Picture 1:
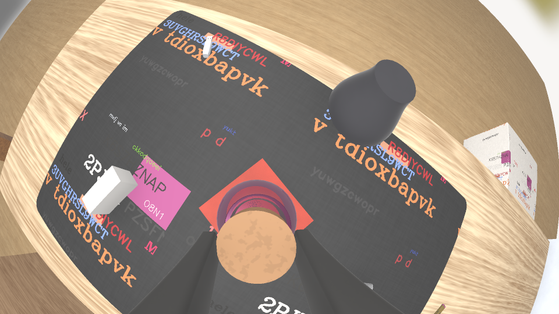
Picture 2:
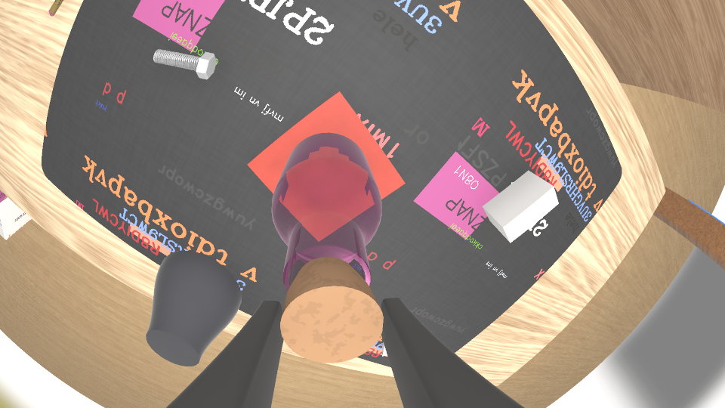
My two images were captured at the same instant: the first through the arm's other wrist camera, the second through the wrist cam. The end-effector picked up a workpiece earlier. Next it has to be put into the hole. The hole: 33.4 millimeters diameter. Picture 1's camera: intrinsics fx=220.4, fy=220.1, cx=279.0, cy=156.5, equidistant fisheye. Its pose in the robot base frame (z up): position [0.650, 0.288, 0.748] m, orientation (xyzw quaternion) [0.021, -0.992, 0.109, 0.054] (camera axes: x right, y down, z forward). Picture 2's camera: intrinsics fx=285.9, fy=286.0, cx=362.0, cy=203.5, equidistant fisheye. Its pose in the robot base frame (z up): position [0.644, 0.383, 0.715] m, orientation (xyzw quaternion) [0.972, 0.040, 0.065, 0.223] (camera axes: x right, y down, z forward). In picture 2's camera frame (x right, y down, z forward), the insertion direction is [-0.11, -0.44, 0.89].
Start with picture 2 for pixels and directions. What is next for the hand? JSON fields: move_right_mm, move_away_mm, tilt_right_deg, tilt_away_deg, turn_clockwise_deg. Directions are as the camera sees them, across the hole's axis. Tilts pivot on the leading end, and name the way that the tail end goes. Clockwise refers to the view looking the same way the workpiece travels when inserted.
{"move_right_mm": 0.0, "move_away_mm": 1.9, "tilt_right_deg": -3, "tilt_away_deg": 10, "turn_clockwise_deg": 0}
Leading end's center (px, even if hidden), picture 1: (258, 231)
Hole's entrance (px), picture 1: (257, 227)
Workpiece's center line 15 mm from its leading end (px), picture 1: (257, 239)
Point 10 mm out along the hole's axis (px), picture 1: (258, 229)
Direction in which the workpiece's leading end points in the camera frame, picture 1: [-0.06, 0.05, 1.00]
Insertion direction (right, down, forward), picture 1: [-0.11, 0.21, 0.97]
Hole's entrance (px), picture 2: (327, 281)
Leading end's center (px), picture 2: (327, 284)
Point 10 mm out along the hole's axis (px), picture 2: (327, 298)
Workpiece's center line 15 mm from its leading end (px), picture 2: (329, 305)
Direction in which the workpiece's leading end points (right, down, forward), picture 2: [-0.17, -0.28, 0.94]
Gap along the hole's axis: 3.9 mm
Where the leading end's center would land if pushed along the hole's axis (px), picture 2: (326, 278)
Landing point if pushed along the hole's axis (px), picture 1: (258, 230)
